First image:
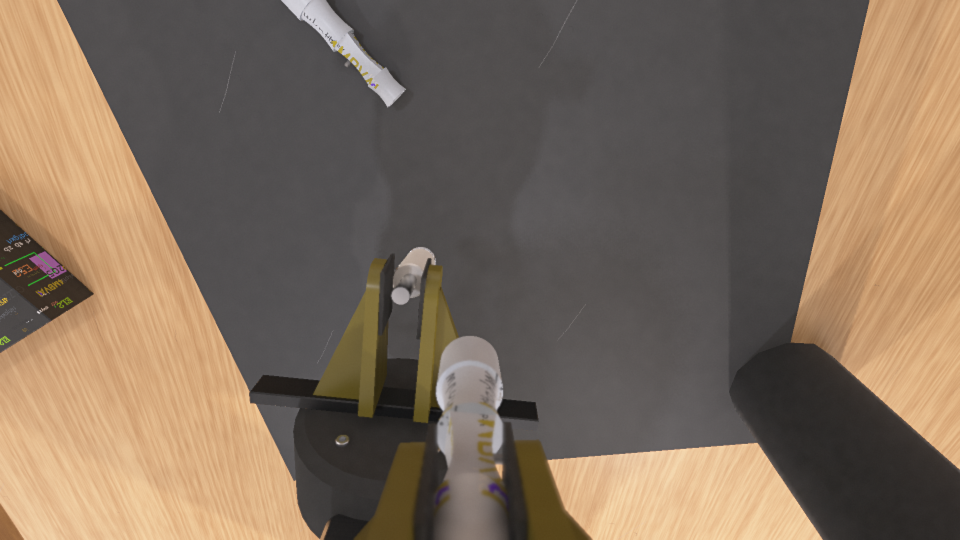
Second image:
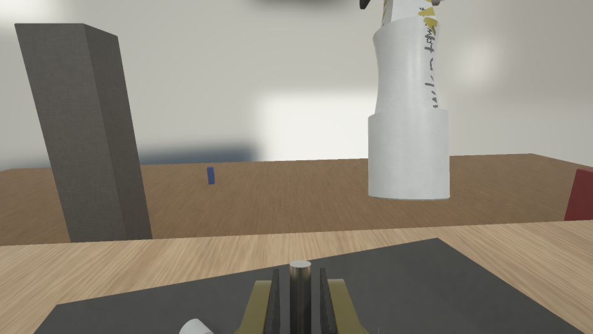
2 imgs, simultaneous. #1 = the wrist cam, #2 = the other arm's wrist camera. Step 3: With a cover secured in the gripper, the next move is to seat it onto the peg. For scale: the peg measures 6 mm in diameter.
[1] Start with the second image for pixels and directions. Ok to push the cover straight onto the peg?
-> Not yet. Shift the cover 26.8 mm to the left and 8.2 mm further from the camera. Then guide it straight on.
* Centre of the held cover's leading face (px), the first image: [469, 362]
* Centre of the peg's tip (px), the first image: [400, 295]
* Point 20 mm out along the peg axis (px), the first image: [390, 313]
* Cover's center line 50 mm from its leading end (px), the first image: [470, 468]
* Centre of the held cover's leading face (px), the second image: [407, 196]
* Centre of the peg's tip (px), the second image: [300, 263]
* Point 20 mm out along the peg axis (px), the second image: [300, 192]
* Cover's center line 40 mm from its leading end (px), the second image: [405, 26]
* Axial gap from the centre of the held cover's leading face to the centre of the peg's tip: 19.7 mm
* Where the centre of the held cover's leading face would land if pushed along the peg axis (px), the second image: [407, 281]
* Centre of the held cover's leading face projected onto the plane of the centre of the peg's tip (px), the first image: [469, 340]
